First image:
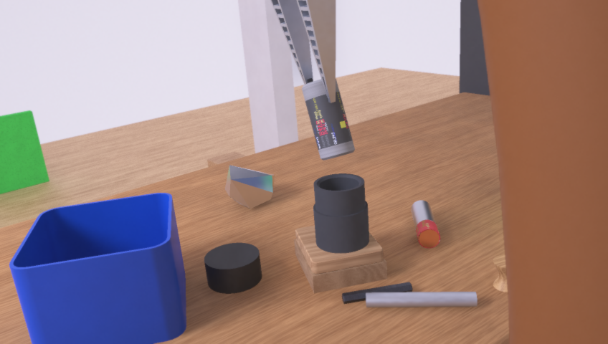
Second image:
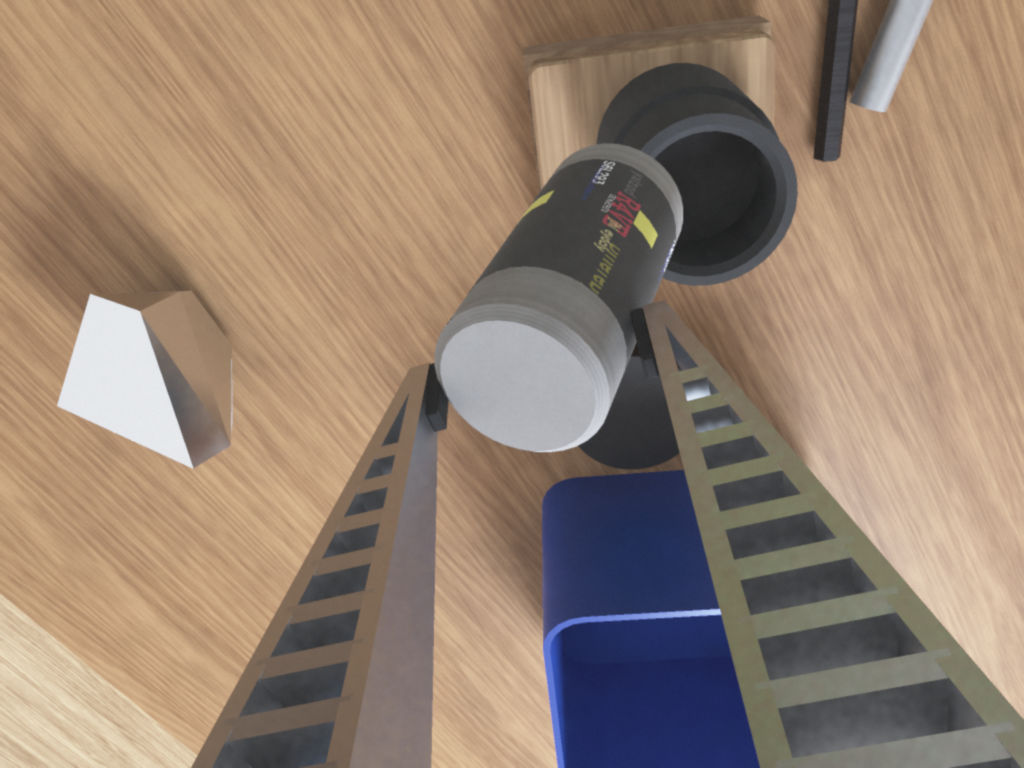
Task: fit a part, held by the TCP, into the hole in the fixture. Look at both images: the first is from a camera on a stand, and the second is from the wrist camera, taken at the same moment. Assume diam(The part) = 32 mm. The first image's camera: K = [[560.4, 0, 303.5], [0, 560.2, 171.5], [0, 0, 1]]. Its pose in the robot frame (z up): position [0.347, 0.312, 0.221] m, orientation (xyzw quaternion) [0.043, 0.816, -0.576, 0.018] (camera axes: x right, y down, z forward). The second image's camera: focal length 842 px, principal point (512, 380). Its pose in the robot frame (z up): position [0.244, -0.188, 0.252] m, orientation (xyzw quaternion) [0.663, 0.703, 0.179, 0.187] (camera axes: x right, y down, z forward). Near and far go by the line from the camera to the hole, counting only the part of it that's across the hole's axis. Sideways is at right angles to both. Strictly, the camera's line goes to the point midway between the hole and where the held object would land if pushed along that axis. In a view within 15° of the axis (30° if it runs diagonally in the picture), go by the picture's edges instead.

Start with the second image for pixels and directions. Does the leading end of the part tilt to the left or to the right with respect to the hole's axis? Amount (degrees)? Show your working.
Leading end at (615, 206)
50 mm back along its center line: (549, 327)
If it were straight, that would be at (637, 296)
The difference has a component of 95.1 px to the left
At about 5.47 px/mm, that's 95.1 / 5.47 = 17.4 mm
Its tail end leans asin(17.4 / 50) = 20° that way, so its leading end points to the right
So: right, 20°
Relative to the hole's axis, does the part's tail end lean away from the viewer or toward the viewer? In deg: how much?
0°
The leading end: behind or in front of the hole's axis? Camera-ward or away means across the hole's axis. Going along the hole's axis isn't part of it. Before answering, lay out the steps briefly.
The second image: leading end at (615, 206), hole at (707, 204)
The first image: leading end at (338, 156), hole at (338, 182)
Let g be the gap along the axis, d the offset away from the second image's camera, and s the offset to the right in the second image
s ≈ -20.0 mm
In the second image it looks -10.0 mm out along the axis: 0.36 g + 0.92 d + 0.12 s = -10.0
In the first image it looks 23.3 mm out along the axis: 0.93 g - 0.2 d - 0.3 s = 23.3
Solving: g = 15.5 mm, d = -14.3 mm
So: in front
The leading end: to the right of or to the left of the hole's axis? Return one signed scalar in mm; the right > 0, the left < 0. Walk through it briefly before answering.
Leading end at (615, 206), hole at (707, 204)
Gap along the axis ≈ 15.6 mm
Pushed straight in, it lands at (610, 186)
Its miss has a component of 83.3 px to the left
Scale that way ≈ 4.17 px/mm
Offset = 83.3 / 4.17 = 20.0 mm
So: -20.0
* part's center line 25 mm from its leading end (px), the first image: (331, 129)
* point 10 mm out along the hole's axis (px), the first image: (338, 171)
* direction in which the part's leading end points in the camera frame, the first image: [0.26, 0.96, 0.03]
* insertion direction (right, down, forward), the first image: [0.08, 0.94, 0.34]
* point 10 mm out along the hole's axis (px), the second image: (714, 217)
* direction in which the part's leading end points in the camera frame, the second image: [0.33, -0.60, 0.73]
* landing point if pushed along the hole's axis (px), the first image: (339, 172)
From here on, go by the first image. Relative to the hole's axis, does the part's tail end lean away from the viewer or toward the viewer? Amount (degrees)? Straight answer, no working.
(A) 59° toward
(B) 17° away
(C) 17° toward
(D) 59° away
B
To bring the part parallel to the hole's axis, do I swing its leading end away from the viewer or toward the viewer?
away
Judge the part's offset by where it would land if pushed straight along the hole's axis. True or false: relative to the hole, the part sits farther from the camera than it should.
True
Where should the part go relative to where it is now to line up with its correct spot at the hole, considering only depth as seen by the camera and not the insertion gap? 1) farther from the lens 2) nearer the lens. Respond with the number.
2
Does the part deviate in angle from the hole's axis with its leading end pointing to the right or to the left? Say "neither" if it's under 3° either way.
right
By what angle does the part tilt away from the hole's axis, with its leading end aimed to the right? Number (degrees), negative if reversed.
11
